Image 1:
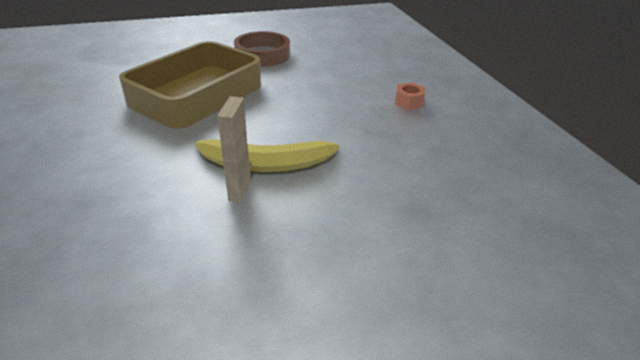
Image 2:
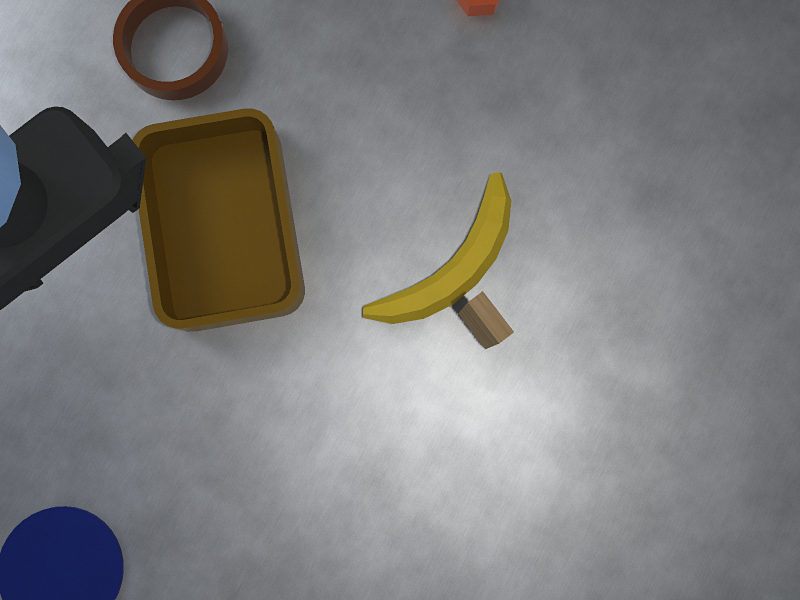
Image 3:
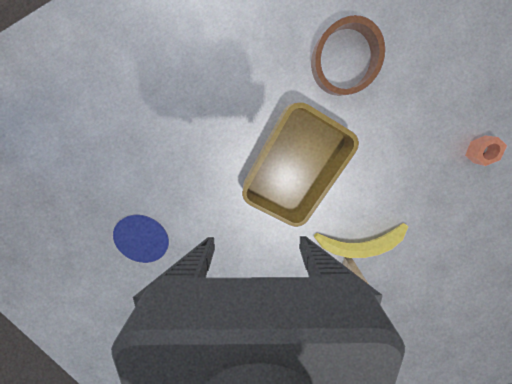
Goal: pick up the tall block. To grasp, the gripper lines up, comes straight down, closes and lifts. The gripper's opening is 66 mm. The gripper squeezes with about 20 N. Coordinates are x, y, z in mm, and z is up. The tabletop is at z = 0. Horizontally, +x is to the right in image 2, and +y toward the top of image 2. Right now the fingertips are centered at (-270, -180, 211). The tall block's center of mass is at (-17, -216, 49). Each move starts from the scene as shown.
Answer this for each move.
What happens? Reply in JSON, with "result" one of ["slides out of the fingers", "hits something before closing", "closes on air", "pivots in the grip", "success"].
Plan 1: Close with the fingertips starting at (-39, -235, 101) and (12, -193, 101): {"result": "closes on air"}
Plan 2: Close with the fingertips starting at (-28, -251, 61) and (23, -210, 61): {"result": "success"}
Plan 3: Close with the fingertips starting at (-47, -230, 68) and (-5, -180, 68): {"result": "success"}
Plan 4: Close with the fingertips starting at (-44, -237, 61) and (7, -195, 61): {"result": "success"}
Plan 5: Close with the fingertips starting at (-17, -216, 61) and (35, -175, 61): {"result": "hits something before closing"}
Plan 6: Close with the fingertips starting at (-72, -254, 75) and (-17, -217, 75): {"result": "hits something before closing"}
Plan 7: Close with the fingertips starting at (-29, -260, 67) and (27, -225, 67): {"result": "closes on air"}
